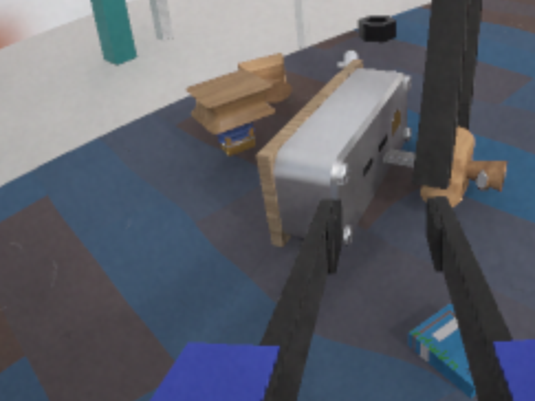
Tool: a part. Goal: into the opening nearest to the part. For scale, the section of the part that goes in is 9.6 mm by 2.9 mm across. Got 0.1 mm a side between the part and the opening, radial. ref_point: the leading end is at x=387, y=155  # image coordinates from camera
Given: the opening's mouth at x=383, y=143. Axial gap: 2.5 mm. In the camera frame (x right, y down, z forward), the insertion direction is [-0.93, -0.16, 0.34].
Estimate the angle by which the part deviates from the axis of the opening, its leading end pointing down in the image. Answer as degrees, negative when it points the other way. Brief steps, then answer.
Leading end at x=387, y=155
30 mm back along its center line: x=460, y=168
If it were straight, that would be at x=460, y=167
The difference has a component of 1.1 px down in the image
At about 2.59 px/mm, that's 1.1 / 2.59 = 0.4 mm
Its tail end leans asin(0.4 / 30) = 1° that way, so its leading end points up in the image
Final answer: -1

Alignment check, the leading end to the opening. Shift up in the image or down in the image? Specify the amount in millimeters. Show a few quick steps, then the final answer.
Leading end at x=387, y=155, opening at x=383, y=143
Gap along the axis ≈ 2.5 mm
Pushed straight in, it lands at x=381, y=154
Its miss has a component of 11.5 px down in the image
Scale that way ≈ 2.49 px/mm
Offset = 11.5 / 2.49 = 4.6 mm
Final answer: 4.6 mm up

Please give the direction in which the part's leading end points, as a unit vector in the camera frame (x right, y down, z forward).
[-0.92, -0.18, 0.34]
